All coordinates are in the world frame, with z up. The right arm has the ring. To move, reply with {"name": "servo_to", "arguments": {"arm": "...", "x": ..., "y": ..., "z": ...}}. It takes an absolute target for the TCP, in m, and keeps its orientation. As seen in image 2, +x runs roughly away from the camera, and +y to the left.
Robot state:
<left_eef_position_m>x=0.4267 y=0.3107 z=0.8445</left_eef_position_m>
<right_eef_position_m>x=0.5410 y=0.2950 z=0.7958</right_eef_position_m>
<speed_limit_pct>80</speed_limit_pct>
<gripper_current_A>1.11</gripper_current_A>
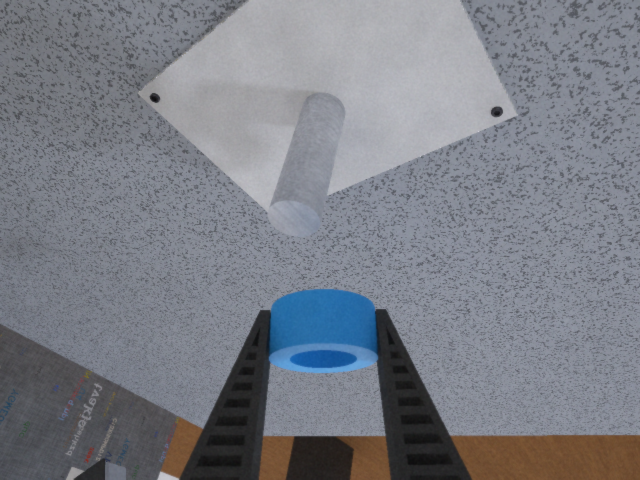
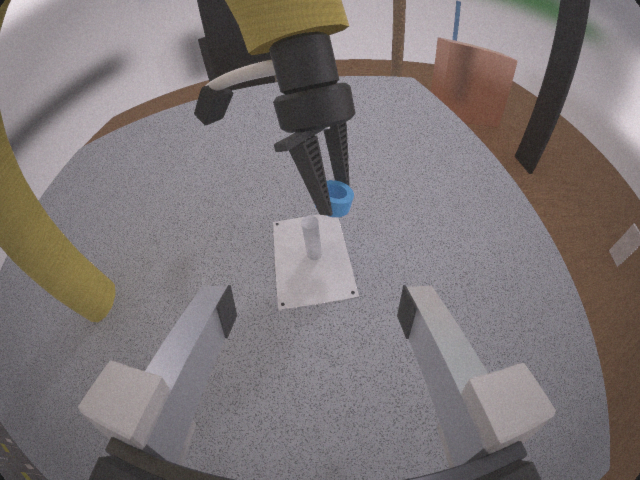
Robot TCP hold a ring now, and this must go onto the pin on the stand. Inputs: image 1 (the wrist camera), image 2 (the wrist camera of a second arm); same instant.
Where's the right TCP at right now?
x=0.5410 y=0.2950 z=0.7958
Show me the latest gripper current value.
1.11 A
